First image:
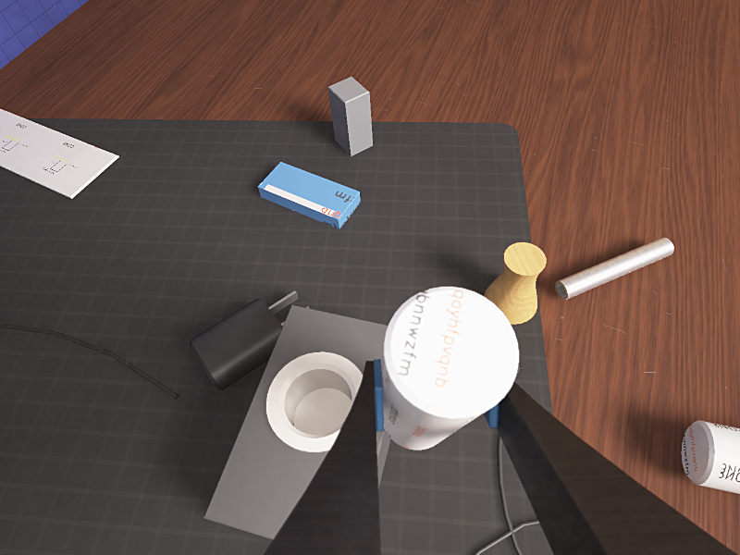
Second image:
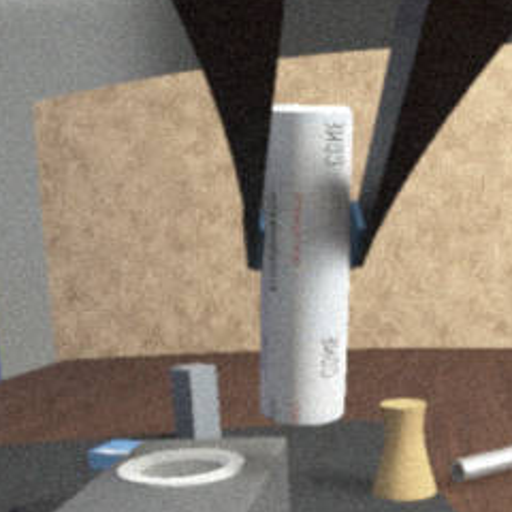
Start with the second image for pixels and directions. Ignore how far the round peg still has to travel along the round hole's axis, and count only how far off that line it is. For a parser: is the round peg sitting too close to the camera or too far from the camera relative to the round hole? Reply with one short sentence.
It is too close to the camera.
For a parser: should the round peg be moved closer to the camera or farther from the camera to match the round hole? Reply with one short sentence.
It should be moved farther from the camera.
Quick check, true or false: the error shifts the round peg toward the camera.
True
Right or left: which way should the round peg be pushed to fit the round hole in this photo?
It should be pushed to the left.
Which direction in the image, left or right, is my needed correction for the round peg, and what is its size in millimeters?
Left, 40.5 mm
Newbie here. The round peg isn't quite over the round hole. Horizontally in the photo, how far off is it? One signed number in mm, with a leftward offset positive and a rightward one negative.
-40.5 mm
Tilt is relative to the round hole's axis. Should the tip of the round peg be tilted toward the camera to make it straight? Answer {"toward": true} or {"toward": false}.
{"toward": true}
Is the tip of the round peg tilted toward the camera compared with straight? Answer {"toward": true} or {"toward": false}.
{"toward": false}
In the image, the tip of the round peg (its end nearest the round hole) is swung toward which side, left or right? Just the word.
left
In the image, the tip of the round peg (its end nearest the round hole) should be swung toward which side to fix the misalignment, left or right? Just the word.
right
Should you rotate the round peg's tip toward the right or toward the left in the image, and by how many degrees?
Toward the right, 3.2°
